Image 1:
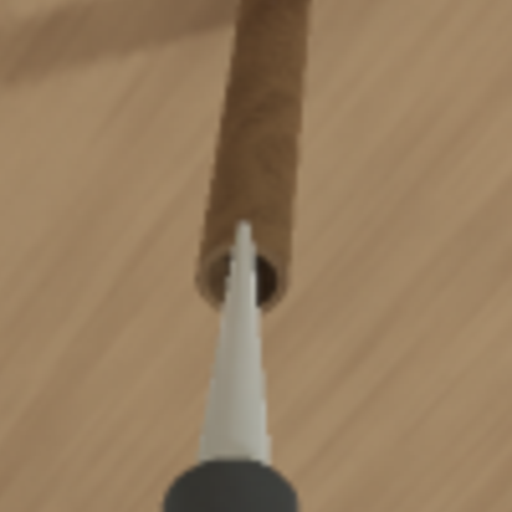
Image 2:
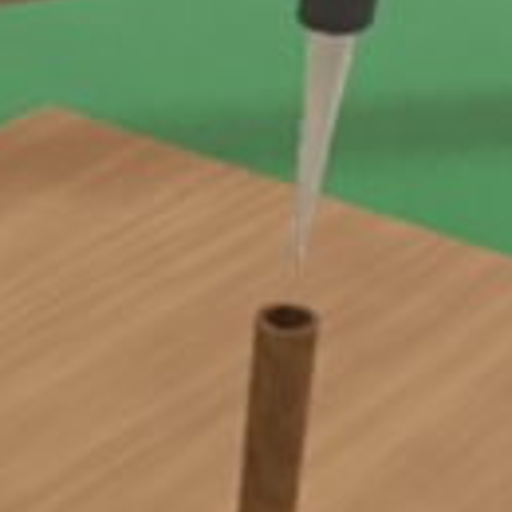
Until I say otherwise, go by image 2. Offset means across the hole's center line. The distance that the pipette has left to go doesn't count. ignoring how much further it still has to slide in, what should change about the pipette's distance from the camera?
make it closer
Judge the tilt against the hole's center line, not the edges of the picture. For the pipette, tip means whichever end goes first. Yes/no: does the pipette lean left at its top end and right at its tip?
no
